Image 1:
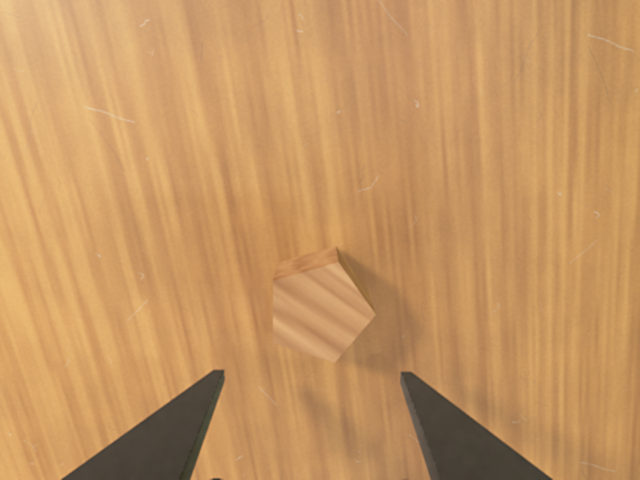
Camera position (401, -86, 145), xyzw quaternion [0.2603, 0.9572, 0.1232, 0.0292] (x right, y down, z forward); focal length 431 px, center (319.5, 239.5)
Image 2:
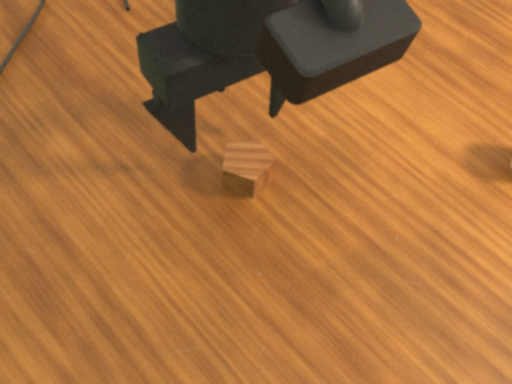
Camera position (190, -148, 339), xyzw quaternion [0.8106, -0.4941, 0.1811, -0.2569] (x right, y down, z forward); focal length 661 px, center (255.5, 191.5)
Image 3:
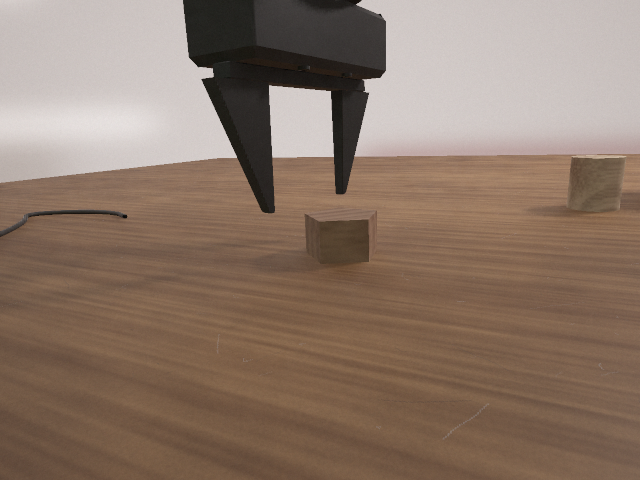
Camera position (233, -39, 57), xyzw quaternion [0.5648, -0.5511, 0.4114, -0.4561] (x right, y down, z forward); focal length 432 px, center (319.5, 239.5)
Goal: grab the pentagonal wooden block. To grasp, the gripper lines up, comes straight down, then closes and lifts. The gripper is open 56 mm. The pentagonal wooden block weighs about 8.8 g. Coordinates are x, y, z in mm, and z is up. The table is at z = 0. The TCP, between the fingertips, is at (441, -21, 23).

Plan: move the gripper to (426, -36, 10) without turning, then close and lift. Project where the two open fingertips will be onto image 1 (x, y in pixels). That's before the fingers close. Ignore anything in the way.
(245, 298) and (412, 300)

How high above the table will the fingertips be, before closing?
10 mm

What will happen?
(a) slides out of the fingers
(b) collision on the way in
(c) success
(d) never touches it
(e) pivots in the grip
c
